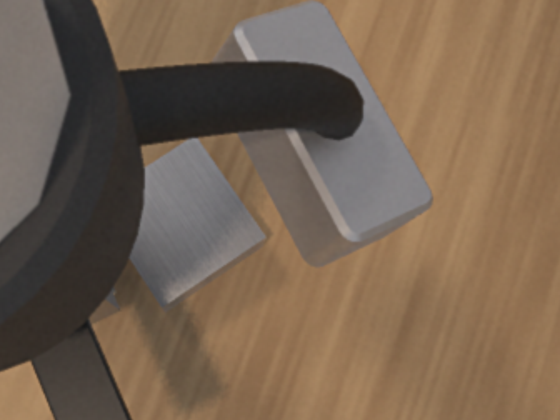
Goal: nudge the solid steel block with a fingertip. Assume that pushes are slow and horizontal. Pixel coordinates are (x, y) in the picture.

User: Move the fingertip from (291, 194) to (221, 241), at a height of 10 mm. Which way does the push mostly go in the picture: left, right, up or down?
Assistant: left

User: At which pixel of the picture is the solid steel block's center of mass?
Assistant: (180, 224)

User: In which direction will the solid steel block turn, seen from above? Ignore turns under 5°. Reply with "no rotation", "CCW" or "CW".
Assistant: CW
